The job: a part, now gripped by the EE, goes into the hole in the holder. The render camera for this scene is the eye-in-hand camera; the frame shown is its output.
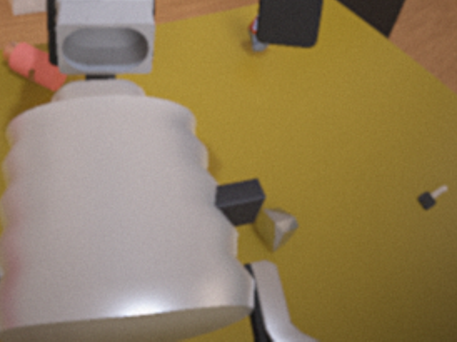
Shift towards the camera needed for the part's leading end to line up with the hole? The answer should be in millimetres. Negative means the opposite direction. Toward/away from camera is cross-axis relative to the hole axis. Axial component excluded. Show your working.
Tip at [98, 101], hole at [105, 50]
Gap along the axis ≈ 21.4 mm
Pushed straight in, it lands at [98, 60]
Its miss has a component of 10.7 px farther from the camera
Scale that way ≈ 2.11 px/mm
Offset = 10.7 / 2.11 = 5.1 mm
So: +5.1
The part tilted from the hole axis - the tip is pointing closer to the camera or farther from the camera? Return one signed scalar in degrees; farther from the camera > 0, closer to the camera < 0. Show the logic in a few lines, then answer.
If it were straight, the part would be seen about 45° from end-on
It's seen about 42° from end-on
Its tail end leans 45 - 42 = 3° closer to the camera, so its tip points farther from the camera
So: +3
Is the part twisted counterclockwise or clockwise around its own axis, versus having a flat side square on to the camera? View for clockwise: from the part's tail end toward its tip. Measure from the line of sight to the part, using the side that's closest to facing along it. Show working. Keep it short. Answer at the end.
Across its tip, its midline runs from [54, 103] to [142, 98]
Square to the camera, that would run from [54, 106] to [142, 95]
So it's rolled about 6° clockwise
So: Clockwise
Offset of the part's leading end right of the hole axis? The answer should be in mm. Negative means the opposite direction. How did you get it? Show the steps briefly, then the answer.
Tip at [98, 101], hole at [105, 50]
Gap along the axis ≈ 21.4 mm
Pushed straight in, it lands at [98, 60]
Its miss has a component of 7.2 px left
Scale that way ≈ 2.74 px/mm
Offset = 7.2 / 2.74 = 2.6 mm
So: -2.6
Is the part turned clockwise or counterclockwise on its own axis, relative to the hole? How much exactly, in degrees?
1° clockwise
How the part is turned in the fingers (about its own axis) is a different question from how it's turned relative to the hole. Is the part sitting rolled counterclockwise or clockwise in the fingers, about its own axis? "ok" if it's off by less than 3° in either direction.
ok
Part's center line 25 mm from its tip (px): [105, 158]
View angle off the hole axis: 38°
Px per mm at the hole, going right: 2.8
